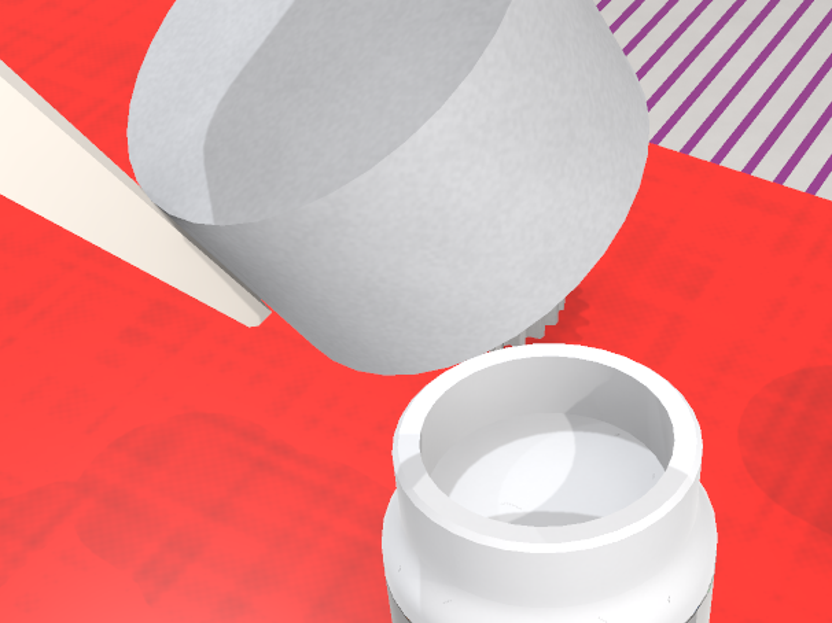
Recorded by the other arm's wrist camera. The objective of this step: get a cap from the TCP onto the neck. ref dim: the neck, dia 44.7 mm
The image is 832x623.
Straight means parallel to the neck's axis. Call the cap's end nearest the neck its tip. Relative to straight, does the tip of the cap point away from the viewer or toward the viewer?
away
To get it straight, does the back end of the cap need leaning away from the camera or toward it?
Away from the camera
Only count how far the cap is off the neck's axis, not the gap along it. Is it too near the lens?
Yes
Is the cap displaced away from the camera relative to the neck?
No
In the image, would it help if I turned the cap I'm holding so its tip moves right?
No
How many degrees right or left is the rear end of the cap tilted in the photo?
26° left.
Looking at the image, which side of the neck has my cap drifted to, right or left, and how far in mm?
Left, 10 mm
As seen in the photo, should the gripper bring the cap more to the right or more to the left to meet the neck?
It should bring it more to the right.
